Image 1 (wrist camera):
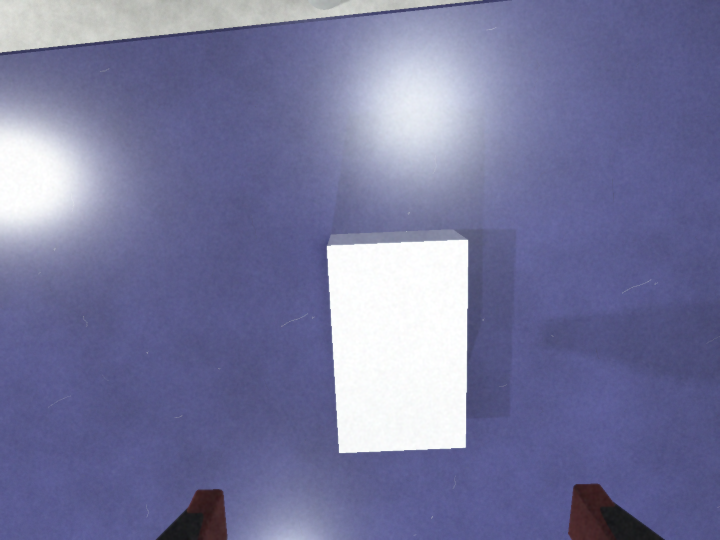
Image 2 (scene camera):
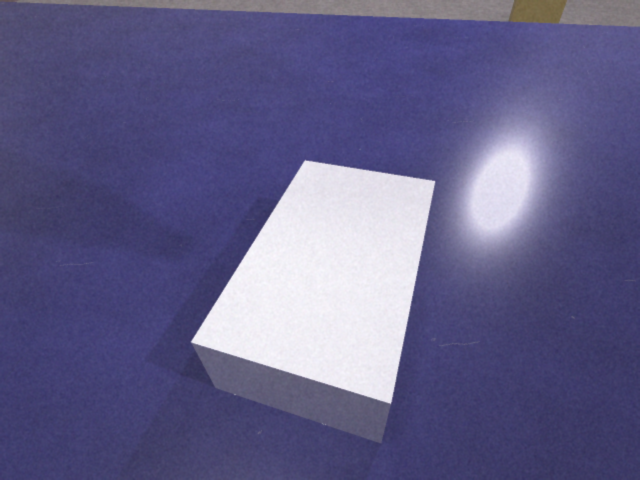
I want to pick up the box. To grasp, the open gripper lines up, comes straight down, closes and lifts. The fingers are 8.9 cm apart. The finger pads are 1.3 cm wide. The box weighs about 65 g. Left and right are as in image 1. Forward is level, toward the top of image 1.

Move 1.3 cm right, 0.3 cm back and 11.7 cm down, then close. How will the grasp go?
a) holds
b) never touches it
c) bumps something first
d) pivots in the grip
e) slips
a
